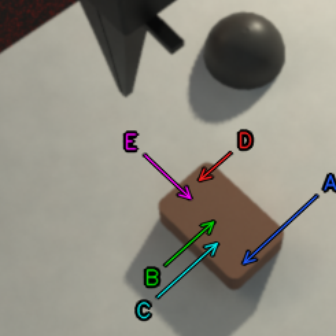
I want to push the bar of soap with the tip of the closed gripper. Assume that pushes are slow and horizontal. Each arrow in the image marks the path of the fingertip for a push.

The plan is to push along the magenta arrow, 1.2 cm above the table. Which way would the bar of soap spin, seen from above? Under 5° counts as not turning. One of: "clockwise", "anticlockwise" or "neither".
neither
